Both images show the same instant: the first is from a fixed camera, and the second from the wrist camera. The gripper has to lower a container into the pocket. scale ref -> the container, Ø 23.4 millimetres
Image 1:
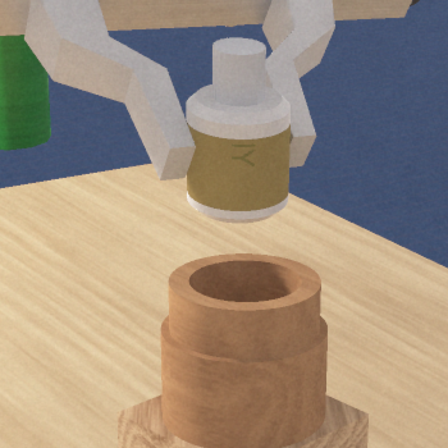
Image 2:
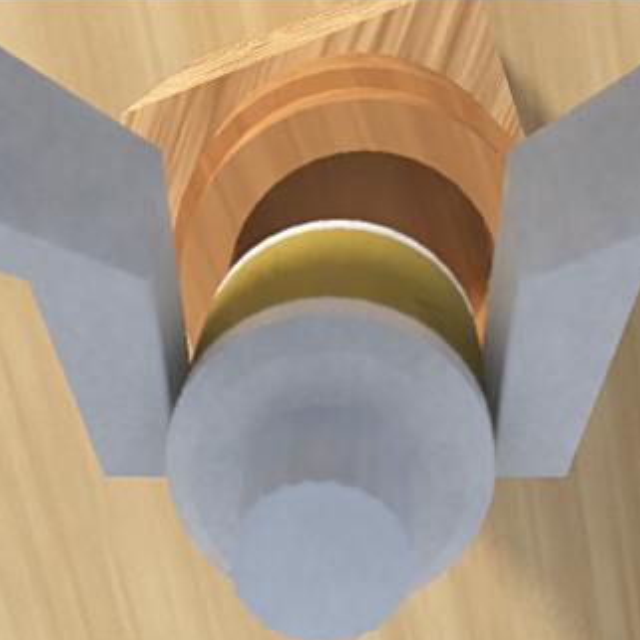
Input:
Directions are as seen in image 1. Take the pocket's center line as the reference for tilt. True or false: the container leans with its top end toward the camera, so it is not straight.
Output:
True

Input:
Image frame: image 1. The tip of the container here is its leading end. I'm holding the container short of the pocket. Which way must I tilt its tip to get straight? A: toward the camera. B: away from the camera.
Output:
A

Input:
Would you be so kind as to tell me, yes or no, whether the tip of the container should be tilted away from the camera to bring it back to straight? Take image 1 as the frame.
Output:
No

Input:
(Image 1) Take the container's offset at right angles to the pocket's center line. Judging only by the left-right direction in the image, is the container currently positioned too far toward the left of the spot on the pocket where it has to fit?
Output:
Yes

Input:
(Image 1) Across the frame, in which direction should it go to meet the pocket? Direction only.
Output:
right

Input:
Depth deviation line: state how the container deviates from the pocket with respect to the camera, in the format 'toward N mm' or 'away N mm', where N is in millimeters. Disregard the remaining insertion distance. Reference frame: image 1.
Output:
toward 1.6 mm

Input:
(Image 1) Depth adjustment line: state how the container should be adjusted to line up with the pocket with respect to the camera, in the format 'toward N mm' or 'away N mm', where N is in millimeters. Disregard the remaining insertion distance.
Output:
away 1.6 mm

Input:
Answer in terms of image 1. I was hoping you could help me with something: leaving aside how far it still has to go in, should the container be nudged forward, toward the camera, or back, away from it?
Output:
back
